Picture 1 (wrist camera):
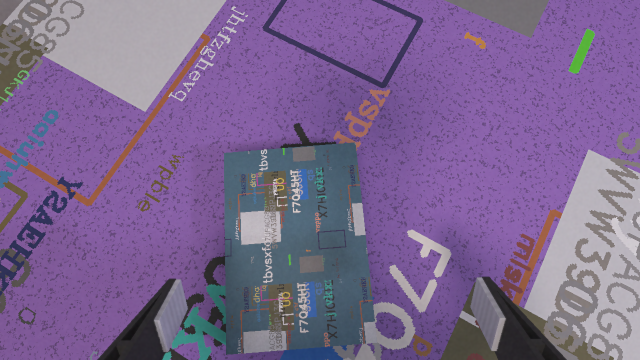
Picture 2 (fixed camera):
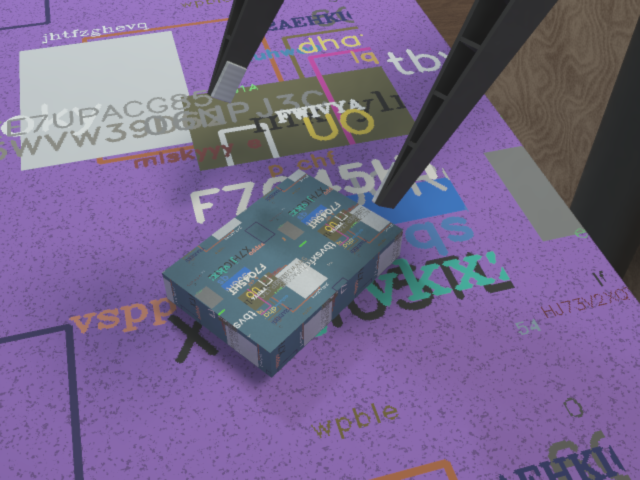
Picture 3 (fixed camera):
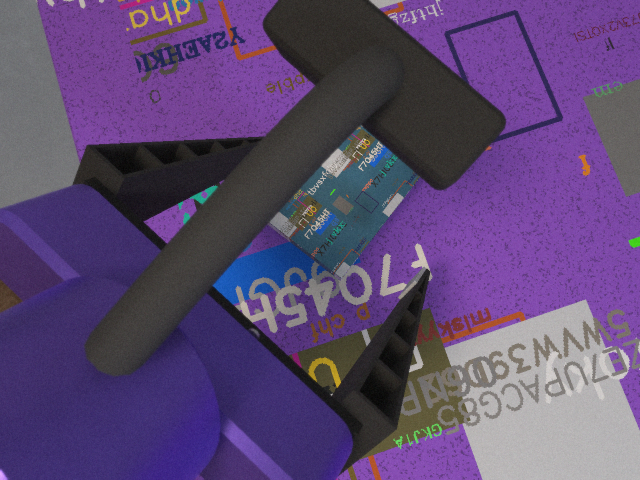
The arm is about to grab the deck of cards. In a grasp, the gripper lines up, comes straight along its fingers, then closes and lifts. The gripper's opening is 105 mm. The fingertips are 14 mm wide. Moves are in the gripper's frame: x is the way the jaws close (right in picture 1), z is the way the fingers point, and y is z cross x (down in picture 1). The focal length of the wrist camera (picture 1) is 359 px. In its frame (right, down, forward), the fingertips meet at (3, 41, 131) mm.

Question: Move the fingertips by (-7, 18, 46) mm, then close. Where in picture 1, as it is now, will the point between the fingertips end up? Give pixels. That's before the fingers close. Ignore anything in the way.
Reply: (313, 254)

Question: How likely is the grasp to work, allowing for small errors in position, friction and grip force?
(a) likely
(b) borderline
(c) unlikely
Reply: a

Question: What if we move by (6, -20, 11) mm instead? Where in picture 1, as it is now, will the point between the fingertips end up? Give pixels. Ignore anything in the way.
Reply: (343, 229)

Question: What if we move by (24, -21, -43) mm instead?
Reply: (430, 356)

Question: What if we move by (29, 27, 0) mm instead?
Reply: (401, 344)
